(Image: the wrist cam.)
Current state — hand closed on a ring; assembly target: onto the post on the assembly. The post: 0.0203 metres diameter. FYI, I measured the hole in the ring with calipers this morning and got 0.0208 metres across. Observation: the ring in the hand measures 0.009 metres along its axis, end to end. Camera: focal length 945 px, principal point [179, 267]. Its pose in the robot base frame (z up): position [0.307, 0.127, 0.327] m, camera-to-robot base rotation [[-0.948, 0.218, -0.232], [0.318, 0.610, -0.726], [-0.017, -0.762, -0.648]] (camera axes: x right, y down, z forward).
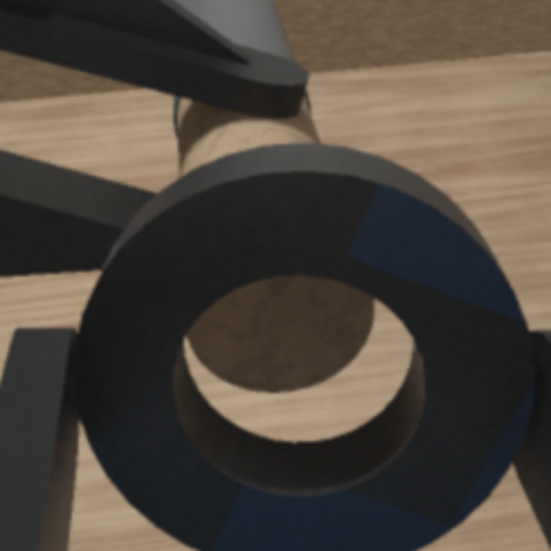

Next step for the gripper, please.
Swing the ring's tail end 5.0° right and 10.8° farther from the camera, pivoting on its leading end. Move the ring 1 mm left and 6 mm farther from the camera. Then push it straight on.
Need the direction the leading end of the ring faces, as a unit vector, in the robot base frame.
[-0.40, -0.86, -0.31]
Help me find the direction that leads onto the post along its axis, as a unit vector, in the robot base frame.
[-0.30, -0.94, -0.15]
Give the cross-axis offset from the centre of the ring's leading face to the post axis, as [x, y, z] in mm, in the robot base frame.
[0.4, 0.8, -5.7]
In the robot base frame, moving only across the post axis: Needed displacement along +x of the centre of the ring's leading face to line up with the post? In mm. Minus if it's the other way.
0
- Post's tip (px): [279, 318]
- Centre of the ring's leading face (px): [296, 344]
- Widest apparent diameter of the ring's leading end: 417 px
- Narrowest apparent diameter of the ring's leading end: 372 px
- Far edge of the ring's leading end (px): [326, 514]
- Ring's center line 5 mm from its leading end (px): [297, 369]
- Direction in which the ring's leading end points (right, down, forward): [0.11, -0.37, 0.92]
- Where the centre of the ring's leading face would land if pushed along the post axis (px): [282, 272]
